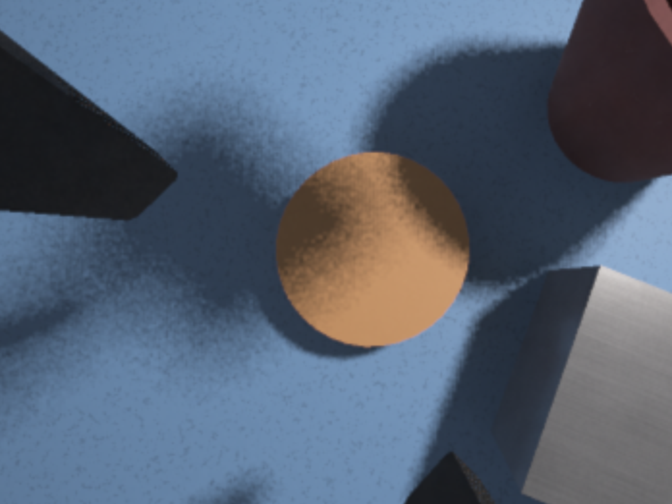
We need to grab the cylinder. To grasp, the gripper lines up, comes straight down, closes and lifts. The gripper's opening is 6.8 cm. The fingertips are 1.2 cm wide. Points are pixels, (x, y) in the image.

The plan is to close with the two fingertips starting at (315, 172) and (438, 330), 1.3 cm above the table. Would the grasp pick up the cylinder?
Yes.
